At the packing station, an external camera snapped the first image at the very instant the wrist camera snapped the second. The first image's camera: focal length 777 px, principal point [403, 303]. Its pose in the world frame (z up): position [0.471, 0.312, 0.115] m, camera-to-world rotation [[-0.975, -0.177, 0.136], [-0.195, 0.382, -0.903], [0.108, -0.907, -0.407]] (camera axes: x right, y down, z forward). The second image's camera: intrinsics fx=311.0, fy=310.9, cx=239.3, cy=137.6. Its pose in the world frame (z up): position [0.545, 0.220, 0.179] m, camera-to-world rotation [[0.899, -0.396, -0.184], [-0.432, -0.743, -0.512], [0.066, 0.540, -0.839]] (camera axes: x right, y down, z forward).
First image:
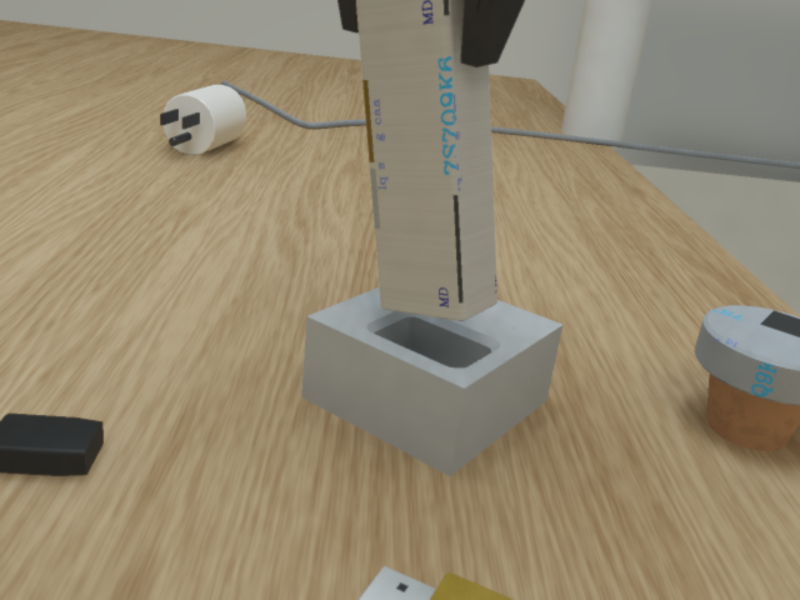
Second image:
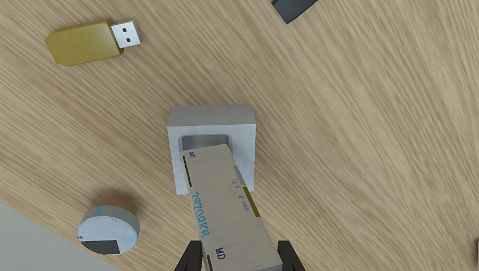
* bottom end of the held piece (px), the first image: [438, 306]
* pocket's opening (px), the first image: [433, 335]
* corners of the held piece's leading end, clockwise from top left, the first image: [377, 309], [417, 291], [500, 303], [463, 322]
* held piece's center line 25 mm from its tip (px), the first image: [433, 210]
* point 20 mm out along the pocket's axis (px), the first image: [443, 265]
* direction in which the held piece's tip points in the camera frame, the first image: [0.07, 0.96, 0.28]
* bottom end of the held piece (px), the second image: [205, 159]
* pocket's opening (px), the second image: [205, 150]
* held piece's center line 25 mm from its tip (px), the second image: [215, 187]
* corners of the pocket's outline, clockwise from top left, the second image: [180, 137], [229, 136], [229, 161], [183, 163]
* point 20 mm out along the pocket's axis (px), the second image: [205, 171]
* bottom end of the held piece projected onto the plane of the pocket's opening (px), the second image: [205, 150]
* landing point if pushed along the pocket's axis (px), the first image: [434, 335]
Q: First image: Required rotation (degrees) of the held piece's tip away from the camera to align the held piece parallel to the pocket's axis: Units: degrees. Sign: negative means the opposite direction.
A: +7
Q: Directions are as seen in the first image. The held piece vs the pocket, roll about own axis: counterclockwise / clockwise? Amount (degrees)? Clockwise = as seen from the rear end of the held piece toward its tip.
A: 0°
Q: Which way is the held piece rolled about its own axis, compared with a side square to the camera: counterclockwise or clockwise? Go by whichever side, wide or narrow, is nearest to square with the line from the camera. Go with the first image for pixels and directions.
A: clockwise
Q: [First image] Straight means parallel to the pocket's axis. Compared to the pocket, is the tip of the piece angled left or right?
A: Right.
